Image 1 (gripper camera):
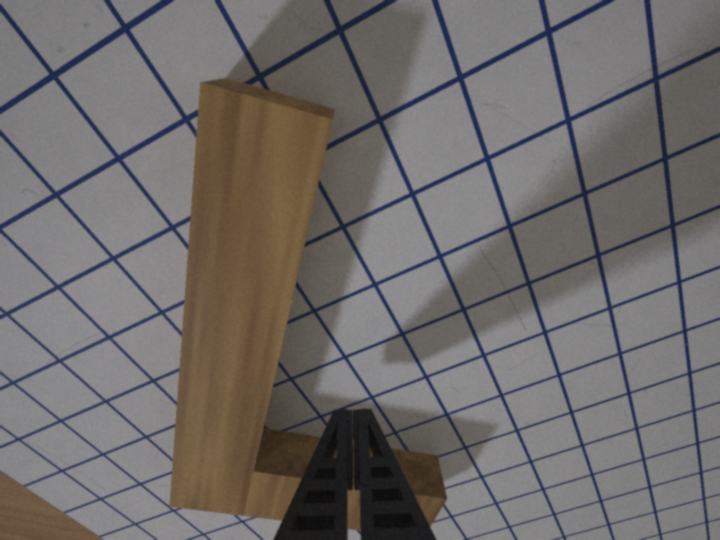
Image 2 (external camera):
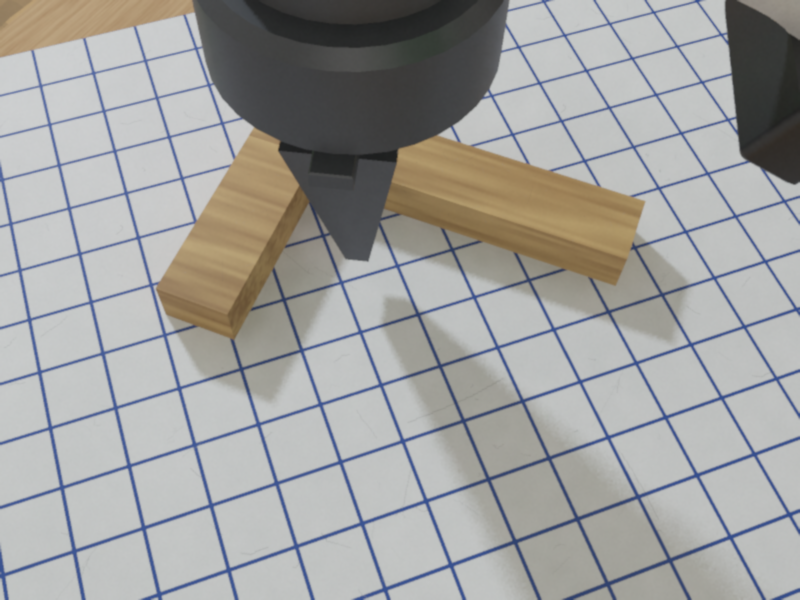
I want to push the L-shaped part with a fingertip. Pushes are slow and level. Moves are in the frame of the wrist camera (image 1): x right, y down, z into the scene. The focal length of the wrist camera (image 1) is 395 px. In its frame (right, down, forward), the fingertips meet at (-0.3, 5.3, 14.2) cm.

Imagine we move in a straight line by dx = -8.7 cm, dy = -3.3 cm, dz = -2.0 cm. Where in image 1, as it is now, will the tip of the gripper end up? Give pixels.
(67, 336)

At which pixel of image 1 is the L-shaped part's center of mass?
(278, 399)

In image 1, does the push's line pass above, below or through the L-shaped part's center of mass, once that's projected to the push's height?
Above it

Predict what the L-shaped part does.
It slides, and turns counterclockwise by about 15° (seen from above).
